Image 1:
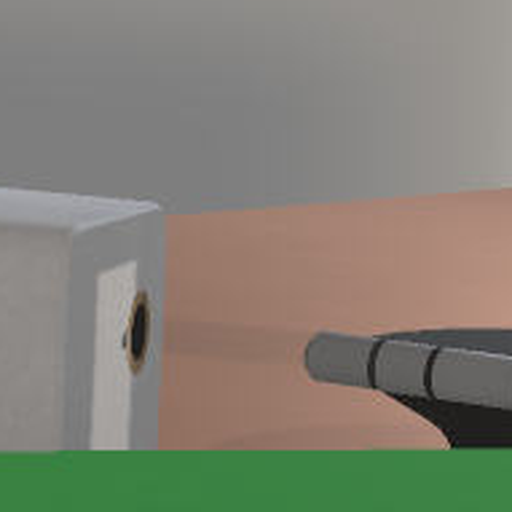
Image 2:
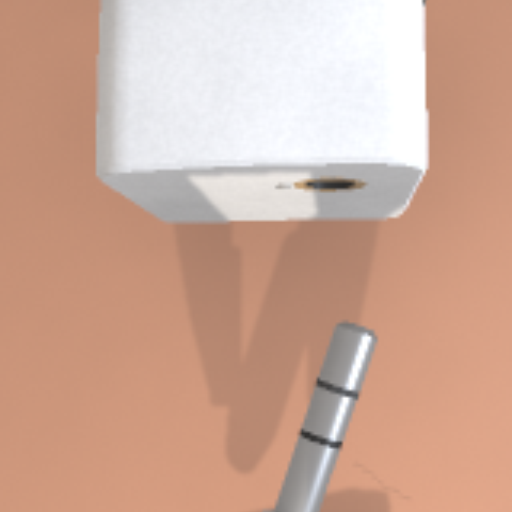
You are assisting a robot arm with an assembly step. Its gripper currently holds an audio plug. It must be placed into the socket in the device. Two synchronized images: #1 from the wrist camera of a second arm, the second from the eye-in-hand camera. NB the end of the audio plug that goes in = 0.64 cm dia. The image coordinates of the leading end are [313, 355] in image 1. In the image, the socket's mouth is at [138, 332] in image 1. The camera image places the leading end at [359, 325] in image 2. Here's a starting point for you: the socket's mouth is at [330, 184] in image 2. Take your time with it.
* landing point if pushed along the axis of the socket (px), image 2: [357, 186]
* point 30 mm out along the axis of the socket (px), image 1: [389, 354]
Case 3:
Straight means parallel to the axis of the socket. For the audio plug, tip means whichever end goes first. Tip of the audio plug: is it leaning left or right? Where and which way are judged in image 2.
Right.
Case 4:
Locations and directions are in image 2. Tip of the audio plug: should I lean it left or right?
Left.
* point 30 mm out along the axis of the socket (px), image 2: [331, 395]
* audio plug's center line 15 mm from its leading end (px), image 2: [325, 425]
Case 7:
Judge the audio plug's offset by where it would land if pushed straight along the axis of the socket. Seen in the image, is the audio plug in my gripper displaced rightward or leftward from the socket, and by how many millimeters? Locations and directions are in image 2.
Rightward, 4 mm
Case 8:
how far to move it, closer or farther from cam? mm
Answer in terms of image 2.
closer, 2 mm
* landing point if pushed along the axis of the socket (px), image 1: [146, 340]
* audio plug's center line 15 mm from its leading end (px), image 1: [424, 370]
